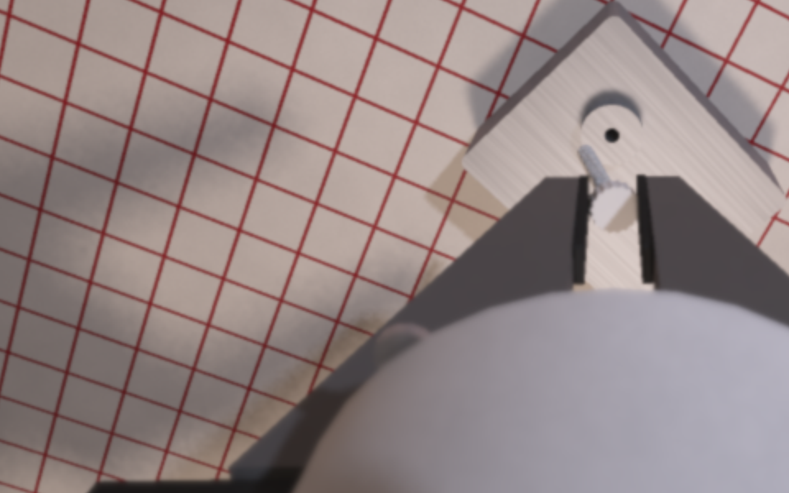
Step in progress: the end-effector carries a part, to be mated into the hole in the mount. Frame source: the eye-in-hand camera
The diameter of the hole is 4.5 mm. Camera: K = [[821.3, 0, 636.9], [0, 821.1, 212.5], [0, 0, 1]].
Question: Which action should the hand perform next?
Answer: Swing the part's back end 12 degrees left, pivoting on its tip. Shift the part 6.6 mm right and 12.2 mm away from the camera. Then slide it straight in.
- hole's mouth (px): (612, 135)
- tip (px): (585, 152)
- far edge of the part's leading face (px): (585, 160)
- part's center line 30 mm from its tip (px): (612, 204)
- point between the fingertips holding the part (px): (612, 190)
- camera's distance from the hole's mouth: 23.8 cm
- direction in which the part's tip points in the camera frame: [-0.23, -0.40, 0.89]
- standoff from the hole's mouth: 52.6 mm
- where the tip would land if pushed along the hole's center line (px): (590, 93)
